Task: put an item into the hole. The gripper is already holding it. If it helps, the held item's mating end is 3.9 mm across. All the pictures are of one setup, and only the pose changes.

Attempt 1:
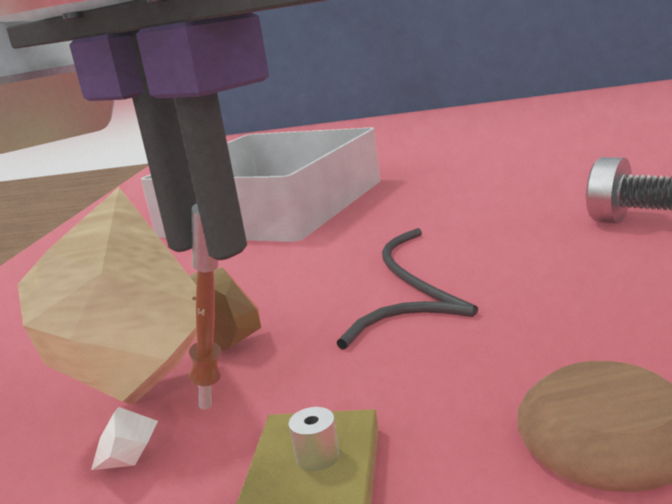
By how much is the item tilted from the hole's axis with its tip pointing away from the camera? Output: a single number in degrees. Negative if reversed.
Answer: 15

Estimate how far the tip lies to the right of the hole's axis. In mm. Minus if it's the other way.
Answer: -31.1

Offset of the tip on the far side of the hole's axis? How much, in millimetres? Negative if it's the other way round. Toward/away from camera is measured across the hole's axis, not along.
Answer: 9.9
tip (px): (205, 405)
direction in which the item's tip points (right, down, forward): [-0.11, 0.84, 0.54]

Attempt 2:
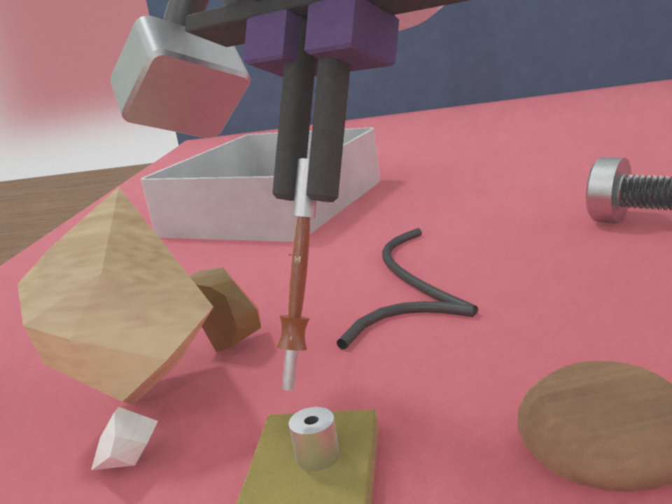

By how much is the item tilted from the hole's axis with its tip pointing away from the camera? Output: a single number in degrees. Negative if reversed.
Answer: -19

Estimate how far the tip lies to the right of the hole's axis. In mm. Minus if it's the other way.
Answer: -5.3

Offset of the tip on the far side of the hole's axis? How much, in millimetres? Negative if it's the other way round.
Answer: 1.8
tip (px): (288, 389)
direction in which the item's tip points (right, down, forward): [-0.09, 1.00, 0.00]

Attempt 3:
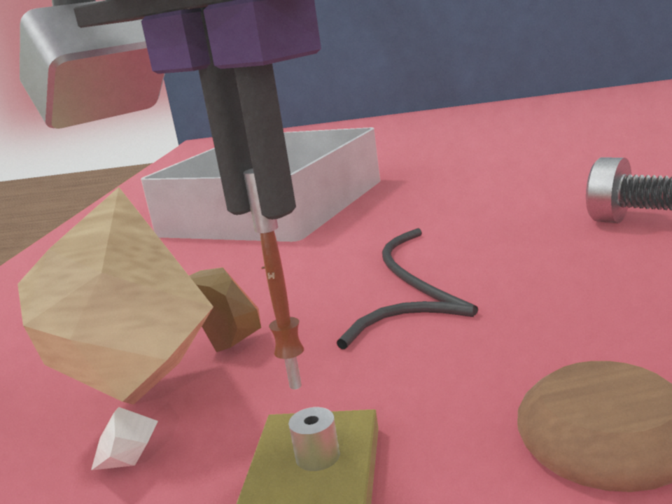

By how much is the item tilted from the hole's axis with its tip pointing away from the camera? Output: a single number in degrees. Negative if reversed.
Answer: 0

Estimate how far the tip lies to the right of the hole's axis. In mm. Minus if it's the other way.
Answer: -2.9

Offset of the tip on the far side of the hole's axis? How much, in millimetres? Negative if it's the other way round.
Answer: 7.5
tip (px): (295, 386)
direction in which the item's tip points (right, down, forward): [0.14, 0.93, 0.34]

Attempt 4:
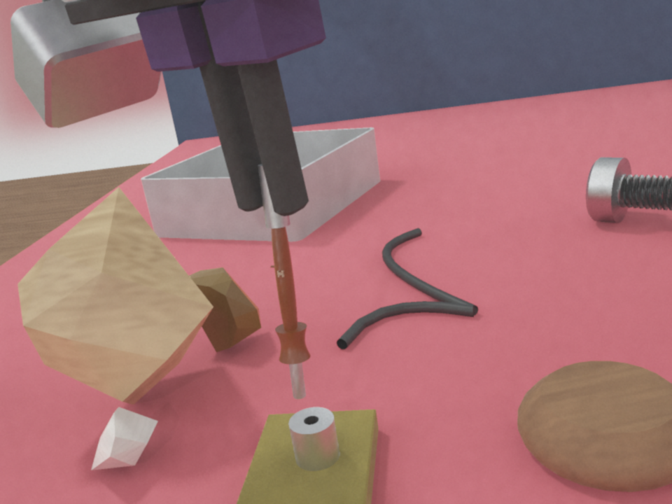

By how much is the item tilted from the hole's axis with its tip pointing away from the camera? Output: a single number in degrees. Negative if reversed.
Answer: -5

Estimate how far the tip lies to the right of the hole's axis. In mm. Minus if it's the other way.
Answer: -2.2

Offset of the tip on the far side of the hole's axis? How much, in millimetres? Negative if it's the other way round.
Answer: -2.4
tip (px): (299, 396)
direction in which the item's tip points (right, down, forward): [0.10, 0.96, 0.25]

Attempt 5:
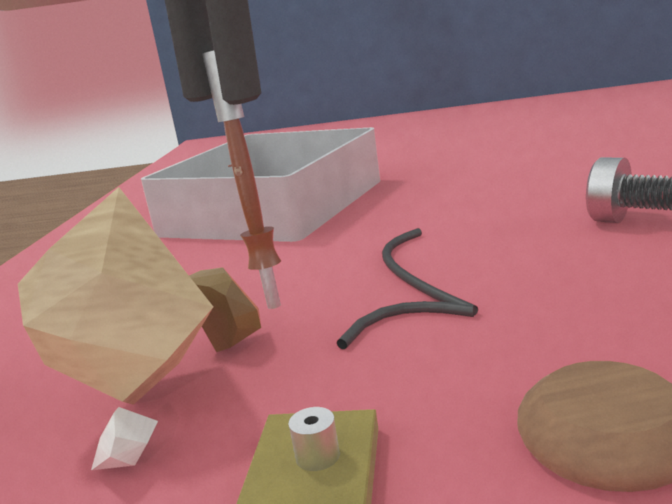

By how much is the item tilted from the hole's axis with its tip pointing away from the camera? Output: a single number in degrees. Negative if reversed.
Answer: -6

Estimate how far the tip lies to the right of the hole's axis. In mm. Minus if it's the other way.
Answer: -4.6

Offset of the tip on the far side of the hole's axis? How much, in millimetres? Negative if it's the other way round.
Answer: -4.1
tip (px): (274, 306)
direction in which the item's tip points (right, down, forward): [0.19, 0.95, 0.25]
